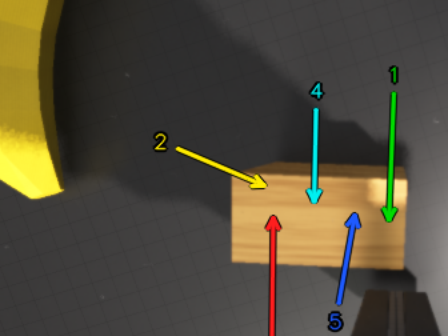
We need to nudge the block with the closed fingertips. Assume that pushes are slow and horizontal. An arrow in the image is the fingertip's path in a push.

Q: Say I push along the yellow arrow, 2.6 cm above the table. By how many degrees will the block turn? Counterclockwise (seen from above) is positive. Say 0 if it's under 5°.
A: 0
